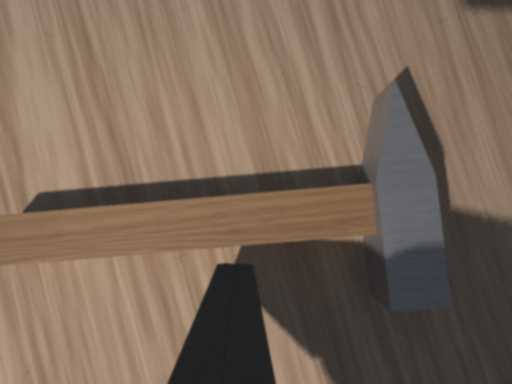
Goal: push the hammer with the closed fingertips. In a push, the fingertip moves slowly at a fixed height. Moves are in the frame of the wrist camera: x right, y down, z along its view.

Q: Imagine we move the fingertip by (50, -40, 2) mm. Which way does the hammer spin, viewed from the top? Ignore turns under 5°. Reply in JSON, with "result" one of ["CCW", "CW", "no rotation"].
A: {"result": "CW"}
